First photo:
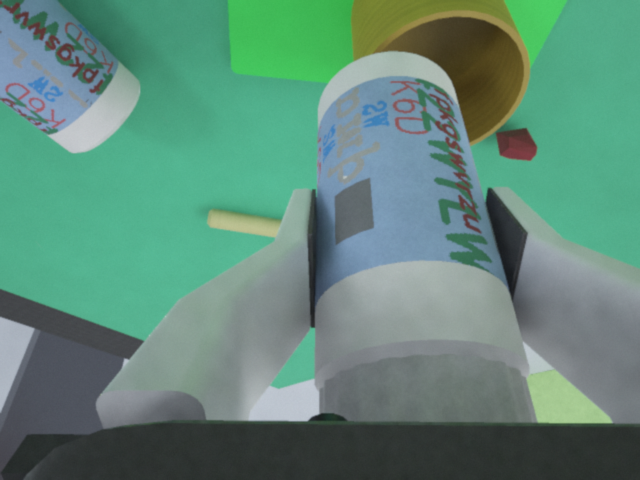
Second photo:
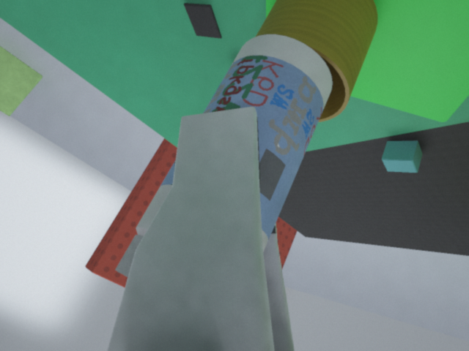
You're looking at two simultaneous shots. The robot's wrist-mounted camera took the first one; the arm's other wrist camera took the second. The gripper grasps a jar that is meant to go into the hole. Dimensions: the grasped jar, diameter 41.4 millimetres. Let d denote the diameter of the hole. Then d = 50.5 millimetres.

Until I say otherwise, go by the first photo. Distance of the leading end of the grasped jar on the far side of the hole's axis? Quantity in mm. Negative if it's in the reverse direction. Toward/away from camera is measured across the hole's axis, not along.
-6.4
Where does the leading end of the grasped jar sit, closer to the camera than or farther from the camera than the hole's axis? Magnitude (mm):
closer, 6.4 mm
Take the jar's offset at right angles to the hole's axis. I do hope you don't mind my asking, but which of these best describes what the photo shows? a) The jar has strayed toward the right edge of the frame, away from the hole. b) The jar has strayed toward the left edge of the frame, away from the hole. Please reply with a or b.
b
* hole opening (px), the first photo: (440, 94)
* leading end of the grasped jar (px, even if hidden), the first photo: (385, 110)
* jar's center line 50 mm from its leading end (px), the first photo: (401, 241)
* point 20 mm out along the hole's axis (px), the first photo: (450, 136)
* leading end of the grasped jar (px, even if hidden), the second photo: (284, 72)
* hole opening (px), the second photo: (292, 86)
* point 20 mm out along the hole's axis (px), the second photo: (276, 118)
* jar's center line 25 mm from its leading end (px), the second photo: (261, 118)
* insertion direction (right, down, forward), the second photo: [0.42, -0.84, 0.36]
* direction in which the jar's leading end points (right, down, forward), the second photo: [0.42, -0.84, 0.36]
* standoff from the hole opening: 9.2 mm
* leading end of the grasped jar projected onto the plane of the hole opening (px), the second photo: (292, 56)
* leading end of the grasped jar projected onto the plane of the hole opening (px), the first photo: (383, 91)
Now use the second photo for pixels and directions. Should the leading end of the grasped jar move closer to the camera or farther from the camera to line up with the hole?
farther
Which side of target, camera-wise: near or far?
Near.
